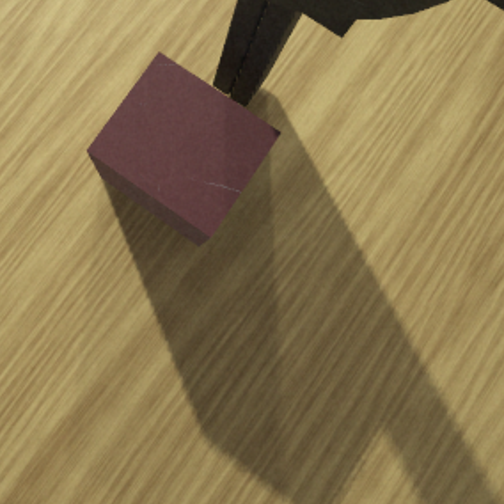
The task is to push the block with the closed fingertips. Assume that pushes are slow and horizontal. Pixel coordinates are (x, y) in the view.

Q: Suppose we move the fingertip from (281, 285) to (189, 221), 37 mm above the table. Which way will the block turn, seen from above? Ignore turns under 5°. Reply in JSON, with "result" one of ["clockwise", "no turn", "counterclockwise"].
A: {"result": "clockwise"}

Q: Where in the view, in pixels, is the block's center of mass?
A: (180, 157)
